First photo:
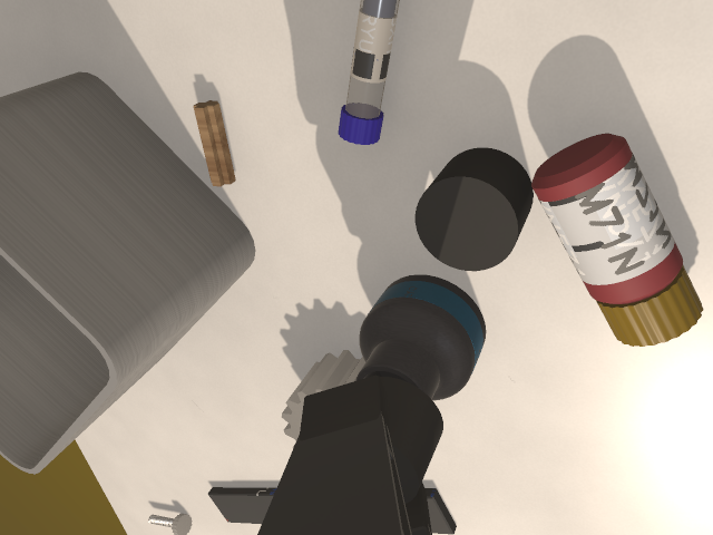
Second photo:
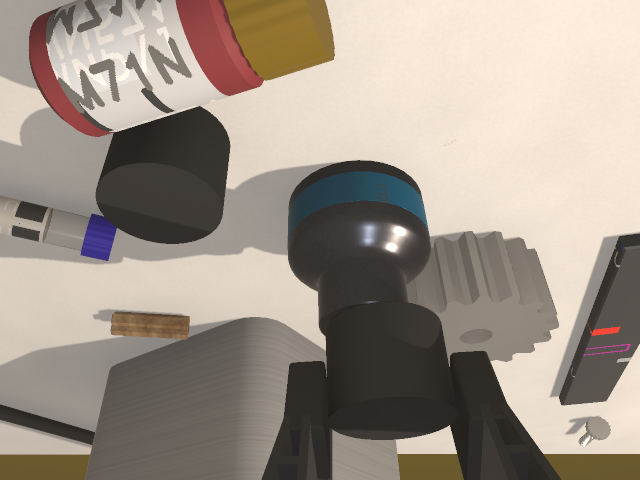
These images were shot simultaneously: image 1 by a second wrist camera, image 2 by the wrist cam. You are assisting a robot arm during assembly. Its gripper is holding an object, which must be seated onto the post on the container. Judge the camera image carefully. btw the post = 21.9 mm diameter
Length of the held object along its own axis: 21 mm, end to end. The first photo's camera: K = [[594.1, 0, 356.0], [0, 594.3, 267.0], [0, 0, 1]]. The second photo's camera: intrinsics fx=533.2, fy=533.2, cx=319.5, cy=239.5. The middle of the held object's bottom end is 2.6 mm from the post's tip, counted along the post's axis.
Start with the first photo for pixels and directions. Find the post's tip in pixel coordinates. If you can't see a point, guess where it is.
[390, 395]
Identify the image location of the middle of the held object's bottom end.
[398, 413]
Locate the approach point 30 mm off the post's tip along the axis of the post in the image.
[345, 476]
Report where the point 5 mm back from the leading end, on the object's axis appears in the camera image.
[392, 425]
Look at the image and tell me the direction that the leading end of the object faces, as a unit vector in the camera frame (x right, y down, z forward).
[0.41, -0.50, 0.76]
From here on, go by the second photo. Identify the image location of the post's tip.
[364, 326]
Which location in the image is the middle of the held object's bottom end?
[383, 330]
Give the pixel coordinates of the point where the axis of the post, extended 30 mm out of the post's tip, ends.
[375, 458]
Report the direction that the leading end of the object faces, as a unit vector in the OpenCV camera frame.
[-0.02, -0.80, 0.60]
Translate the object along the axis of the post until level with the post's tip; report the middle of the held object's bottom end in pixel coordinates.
[381, 320]
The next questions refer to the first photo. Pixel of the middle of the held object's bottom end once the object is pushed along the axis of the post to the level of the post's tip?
[401, 407]
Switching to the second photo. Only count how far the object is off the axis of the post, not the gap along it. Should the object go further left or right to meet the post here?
left
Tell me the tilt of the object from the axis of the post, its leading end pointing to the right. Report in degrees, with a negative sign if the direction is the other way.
0
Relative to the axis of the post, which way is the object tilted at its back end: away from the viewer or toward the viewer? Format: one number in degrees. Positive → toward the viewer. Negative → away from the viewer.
0
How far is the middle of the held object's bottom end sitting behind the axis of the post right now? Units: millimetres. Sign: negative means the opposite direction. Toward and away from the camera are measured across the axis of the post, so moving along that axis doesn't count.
-2.2
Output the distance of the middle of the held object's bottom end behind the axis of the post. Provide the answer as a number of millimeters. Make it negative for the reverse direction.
-2.2
